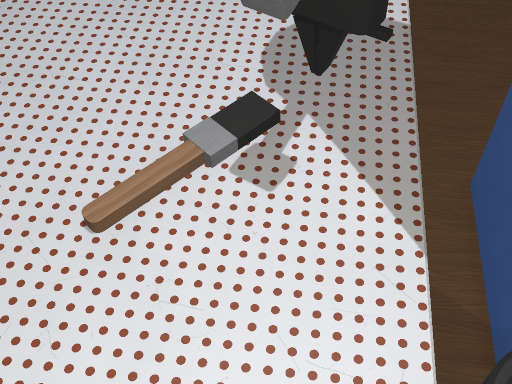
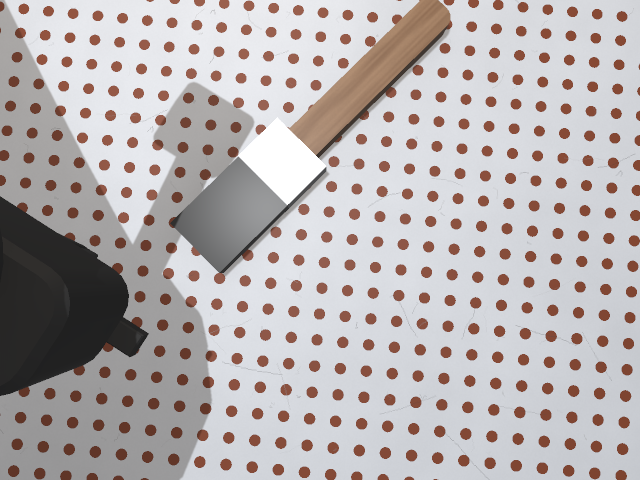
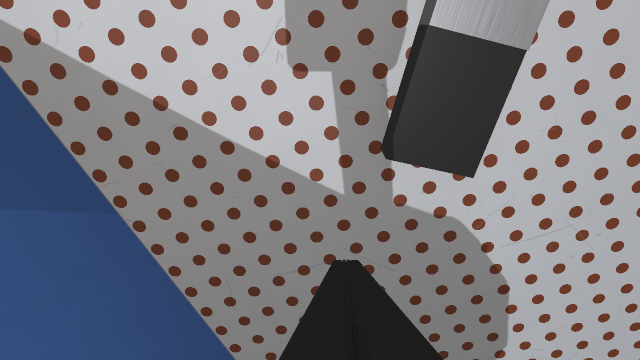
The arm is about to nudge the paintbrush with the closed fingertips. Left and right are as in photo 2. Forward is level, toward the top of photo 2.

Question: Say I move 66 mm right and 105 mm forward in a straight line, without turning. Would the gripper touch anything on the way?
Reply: No
